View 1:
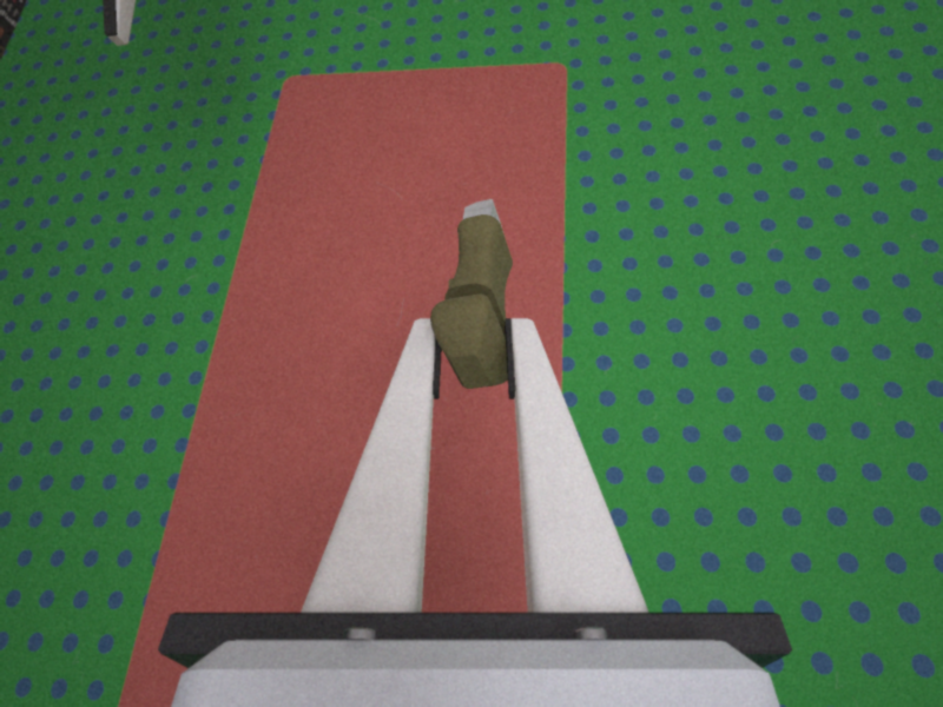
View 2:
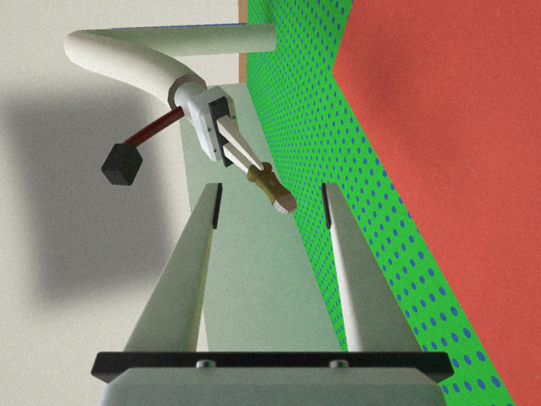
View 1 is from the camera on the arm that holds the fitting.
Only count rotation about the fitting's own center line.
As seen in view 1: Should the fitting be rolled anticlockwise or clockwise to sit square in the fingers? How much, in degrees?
clockwise, 18°
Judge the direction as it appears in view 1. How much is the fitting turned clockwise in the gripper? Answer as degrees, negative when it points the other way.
-18
